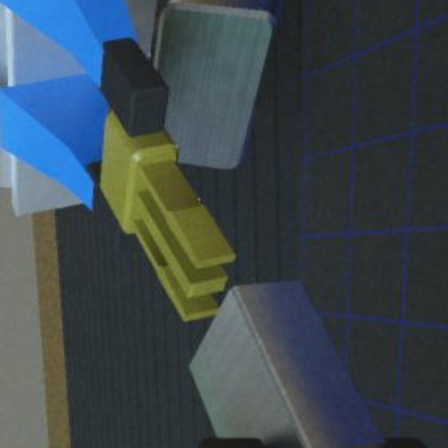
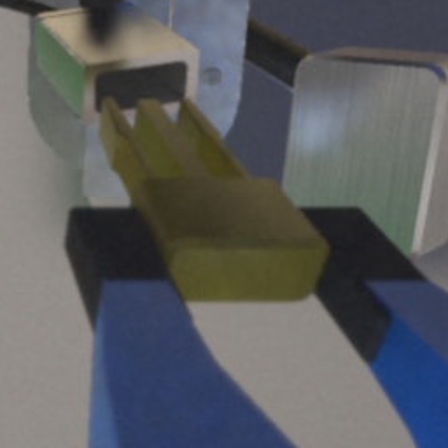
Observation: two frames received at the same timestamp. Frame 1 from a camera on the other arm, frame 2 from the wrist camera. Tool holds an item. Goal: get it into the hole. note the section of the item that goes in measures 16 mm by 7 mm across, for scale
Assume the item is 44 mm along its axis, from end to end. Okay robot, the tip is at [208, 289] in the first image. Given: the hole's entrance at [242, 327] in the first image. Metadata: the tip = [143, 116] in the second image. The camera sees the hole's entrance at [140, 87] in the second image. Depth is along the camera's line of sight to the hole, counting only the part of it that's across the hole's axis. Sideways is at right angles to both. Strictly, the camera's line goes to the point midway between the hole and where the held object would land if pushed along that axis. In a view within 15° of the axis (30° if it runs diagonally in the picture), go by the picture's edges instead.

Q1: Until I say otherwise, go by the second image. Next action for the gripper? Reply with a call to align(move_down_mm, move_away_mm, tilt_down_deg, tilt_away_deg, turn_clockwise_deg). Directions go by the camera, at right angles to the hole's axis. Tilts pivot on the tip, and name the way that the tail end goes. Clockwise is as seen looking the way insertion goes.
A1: align(-3.2, 2.8, -6, 2, -7)
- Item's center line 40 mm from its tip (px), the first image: [130, 159]
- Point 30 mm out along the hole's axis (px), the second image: [217, 158]
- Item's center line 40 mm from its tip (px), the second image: [230, 254]
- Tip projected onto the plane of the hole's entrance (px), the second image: [117, 91]
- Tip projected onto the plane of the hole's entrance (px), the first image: [232, 343]

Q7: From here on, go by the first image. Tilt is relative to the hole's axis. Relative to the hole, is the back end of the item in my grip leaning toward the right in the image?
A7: No

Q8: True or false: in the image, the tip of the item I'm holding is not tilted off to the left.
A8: True

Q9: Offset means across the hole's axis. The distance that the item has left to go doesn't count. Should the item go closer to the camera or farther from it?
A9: Closer

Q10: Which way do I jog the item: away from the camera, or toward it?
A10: toward
